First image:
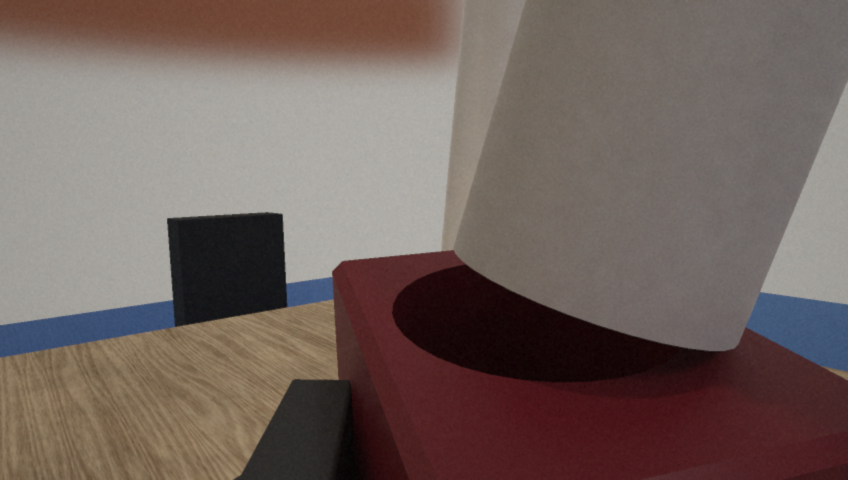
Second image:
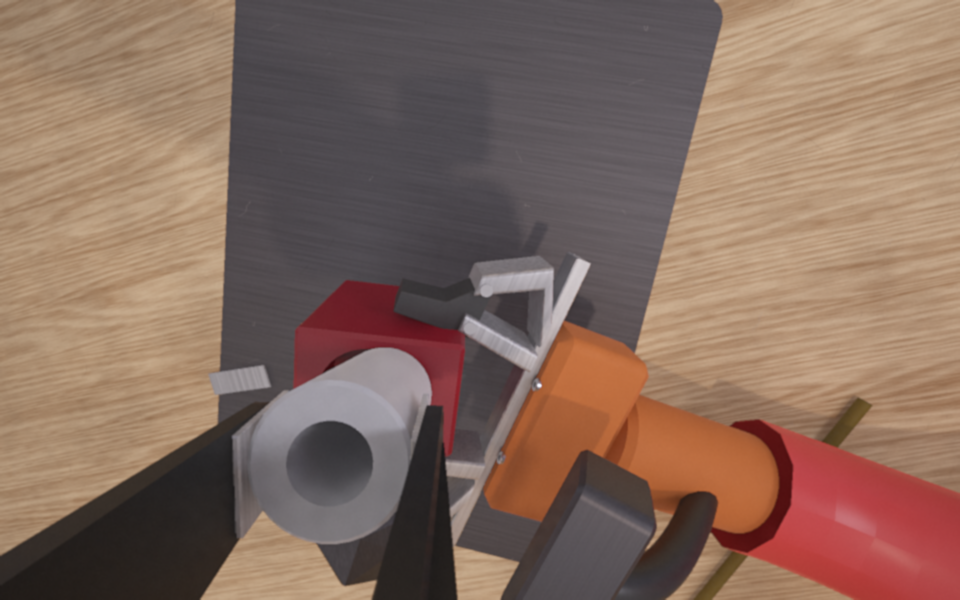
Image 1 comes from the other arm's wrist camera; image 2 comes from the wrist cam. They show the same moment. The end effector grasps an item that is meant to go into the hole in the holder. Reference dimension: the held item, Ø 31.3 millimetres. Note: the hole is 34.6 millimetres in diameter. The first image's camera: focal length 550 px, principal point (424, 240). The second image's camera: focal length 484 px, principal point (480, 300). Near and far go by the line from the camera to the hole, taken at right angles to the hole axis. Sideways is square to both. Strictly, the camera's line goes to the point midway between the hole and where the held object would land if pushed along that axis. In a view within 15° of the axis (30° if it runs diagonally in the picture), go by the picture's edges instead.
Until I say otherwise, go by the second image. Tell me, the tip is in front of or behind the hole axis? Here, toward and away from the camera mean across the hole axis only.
in front
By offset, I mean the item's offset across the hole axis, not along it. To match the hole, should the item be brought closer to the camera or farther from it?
Farther
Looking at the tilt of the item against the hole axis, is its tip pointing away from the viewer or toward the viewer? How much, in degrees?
away, 16°
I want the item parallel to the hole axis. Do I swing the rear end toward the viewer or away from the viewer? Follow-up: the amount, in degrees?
away, 16°
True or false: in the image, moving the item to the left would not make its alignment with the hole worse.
True
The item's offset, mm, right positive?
5 mm
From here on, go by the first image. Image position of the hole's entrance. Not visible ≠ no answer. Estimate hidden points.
(532, 306)
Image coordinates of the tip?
(587, 285)
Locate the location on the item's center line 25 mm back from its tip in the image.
(665, 61)
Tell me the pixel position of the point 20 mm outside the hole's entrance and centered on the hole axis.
(541, 142)
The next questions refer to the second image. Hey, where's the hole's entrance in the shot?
(368, 395)
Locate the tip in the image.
(384, 394)
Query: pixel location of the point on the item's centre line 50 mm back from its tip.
(351, 435)
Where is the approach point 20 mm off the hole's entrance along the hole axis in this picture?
(355, 426)
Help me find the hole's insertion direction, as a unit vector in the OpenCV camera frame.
[-0.02, -0.28, 0.96]
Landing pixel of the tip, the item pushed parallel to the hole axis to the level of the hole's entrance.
(386, 388)
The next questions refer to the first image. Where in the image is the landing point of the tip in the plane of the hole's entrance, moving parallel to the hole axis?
(583, 323)
